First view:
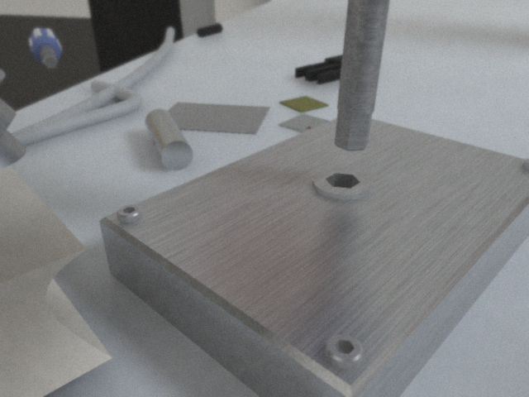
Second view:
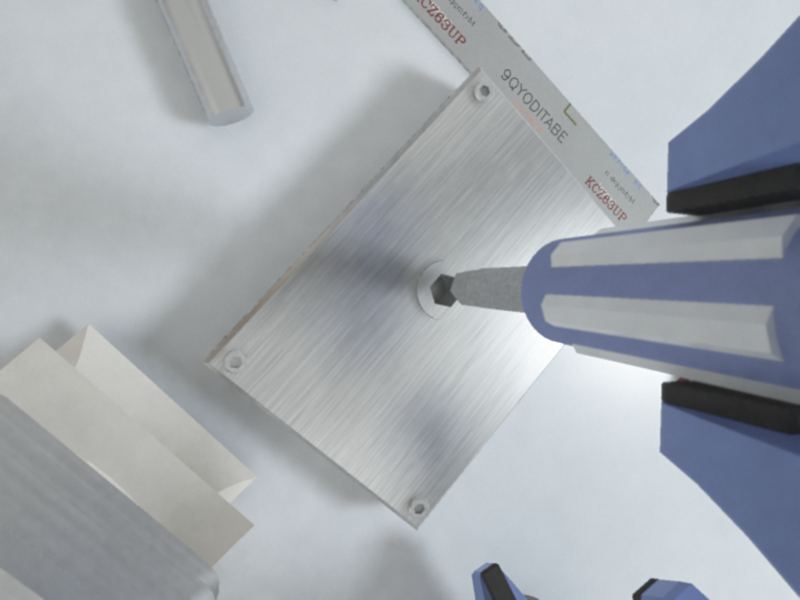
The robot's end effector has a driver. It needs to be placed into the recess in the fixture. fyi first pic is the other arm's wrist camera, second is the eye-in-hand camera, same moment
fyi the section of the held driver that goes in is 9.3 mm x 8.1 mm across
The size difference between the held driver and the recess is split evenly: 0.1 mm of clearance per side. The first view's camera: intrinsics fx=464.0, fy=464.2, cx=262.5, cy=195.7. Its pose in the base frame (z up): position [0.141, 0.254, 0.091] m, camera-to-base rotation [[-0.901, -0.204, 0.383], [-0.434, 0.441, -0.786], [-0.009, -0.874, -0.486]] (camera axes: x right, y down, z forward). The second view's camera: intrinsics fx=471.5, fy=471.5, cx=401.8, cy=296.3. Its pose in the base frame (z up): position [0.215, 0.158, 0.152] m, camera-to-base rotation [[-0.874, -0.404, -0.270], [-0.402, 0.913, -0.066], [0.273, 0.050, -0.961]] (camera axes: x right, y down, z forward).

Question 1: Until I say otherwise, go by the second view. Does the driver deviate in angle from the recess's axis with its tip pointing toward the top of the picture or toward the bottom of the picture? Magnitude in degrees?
down, 1°

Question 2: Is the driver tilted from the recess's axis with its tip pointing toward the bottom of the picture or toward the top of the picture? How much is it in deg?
down, 1°

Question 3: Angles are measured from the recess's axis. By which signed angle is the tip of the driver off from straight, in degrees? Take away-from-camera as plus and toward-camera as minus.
-2°

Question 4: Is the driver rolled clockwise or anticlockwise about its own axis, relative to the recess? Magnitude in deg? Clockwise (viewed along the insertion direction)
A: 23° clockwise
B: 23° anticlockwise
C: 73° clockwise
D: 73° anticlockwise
B

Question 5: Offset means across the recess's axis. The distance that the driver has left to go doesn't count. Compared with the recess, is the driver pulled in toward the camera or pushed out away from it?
Pushed out

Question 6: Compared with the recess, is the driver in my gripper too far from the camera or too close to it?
It's too far from the camera.

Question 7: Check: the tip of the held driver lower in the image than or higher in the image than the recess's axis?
higher

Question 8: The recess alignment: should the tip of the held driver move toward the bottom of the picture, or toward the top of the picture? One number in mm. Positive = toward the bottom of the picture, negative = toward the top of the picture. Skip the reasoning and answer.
1
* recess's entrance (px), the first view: (342, 180)
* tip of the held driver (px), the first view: (351, 145)
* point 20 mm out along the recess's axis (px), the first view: (348, 109)
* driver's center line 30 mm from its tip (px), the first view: (365, 26)
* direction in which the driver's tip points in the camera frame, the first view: [-0.02, 0.88, 0.47]
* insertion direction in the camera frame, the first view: [0.01, 0.87, 0.49]
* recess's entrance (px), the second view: (446, 290)
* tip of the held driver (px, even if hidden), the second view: (466, 287)
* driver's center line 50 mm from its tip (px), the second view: (609, 292)
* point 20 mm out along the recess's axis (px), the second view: (477, 293)
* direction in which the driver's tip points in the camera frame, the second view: [-0.30, -0.04, 0.95]
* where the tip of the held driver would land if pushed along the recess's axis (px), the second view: (451, 286)
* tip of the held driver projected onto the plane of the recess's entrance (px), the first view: (348, 178)

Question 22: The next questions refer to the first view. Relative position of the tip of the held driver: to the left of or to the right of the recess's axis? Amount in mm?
right, 1 mm

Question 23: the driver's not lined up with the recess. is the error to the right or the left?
to the right

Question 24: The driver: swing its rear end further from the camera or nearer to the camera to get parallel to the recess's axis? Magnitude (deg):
nearer, 1°

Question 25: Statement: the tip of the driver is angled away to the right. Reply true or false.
false

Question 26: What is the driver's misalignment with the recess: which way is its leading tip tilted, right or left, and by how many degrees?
Left, 2 degrees
